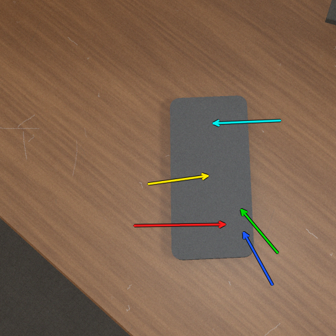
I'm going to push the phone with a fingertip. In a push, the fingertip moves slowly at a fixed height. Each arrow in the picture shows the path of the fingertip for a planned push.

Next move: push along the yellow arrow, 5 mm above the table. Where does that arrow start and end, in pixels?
From (148, 184) to (207, 175)

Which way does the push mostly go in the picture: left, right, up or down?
right

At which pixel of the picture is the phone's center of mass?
(210, 175)

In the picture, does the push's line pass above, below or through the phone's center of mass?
Through it

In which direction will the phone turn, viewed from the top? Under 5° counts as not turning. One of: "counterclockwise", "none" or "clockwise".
none
